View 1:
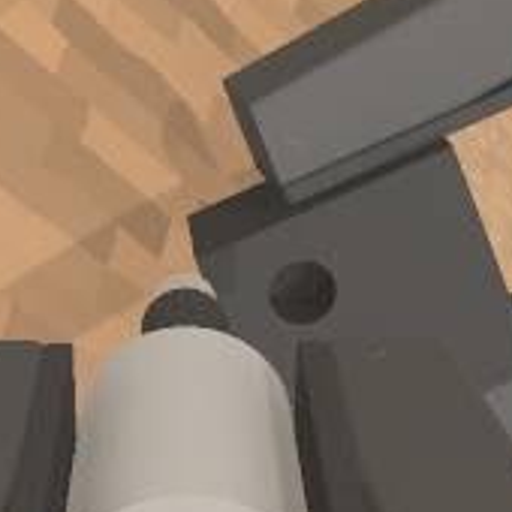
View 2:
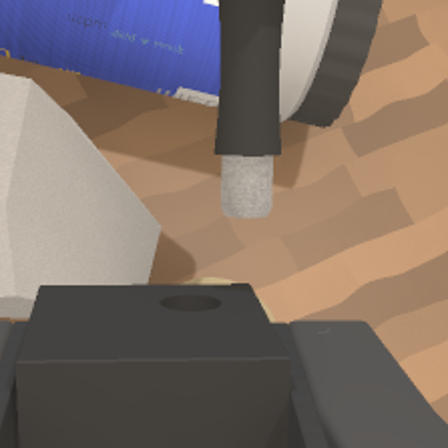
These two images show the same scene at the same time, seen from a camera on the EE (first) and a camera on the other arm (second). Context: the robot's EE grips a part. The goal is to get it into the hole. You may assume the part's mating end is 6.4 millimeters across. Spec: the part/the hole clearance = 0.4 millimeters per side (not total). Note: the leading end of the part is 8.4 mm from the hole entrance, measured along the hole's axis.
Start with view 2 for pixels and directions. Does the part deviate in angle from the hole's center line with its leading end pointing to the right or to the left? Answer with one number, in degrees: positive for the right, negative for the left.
0
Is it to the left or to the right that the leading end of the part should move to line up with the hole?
left
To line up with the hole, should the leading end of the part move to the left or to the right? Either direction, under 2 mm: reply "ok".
left
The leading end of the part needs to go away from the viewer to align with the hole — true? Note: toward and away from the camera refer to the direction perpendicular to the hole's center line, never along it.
no
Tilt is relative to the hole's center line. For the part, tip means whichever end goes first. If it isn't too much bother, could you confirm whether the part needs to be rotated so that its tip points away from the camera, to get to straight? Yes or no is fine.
Yes
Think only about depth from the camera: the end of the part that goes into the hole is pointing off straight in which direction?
Toward the camera
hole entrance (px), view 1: x=302, y=293
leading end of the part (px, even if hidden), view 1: x=184, y=299
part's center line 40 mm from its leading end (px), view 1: x=186, y=494
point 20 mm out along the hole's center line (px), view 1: x=329, y=366
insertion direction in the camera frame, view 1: [-0.05, -0.39, 0.92]
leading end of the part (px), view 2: x=246, y=215
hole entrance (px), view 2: x=190, y=302
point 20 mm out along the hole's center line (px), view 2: x=192, y=129
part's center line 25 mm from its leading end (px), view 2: x=251, y=7
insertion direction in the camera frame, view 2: [0.00, 0.96, 0.29]
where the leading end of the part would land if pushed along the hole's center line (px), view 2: x=244, y=279
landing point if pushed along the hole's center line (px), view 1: x=180, y=272
